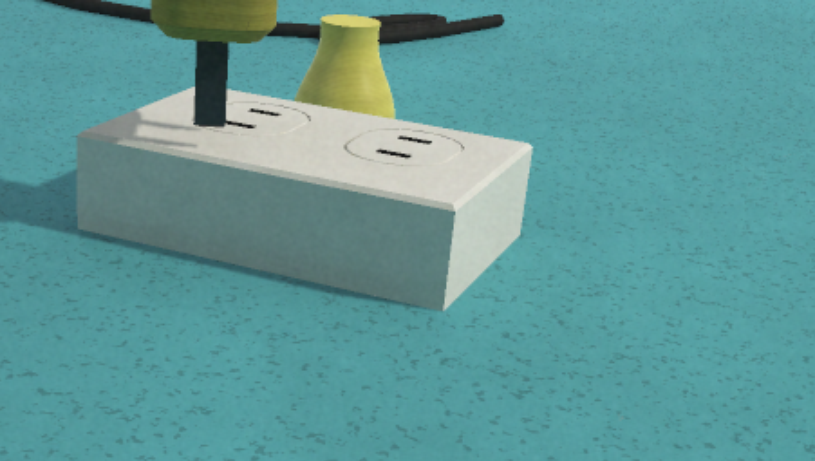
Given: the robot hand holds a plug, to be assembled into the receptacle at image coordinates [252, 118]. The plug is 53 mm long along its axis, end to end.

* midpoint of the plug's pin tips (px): x=210, y=118
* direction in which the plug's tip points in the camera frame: [-0.07, 0.90, 0.44]
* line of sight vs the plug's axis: 76.8°
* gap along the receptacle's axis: 4.5 mm
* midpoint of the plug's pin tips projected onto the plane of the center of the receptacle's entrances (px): x=209, y=140

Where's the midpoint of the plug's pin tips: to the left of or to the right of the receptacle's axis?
left

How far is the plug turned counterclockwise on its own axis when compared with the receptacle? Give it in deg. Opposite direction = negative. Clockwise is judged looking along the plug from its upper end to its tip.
26.7

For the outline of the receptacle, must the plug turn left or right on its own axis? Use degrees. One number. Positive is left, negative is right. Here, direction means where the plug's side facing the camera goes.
26.7

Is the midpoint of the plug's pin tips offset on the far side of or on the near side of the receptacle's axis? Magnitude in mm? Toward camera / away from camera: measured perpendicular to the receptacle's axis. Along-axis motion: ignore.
19.4 mm to the near side

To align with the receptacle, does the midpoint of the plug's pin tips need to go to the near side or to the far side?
far side

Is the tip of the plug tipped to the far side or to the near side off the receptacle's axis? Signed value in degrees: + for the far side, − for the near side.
-1.6
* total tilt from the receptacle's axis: 1.6°
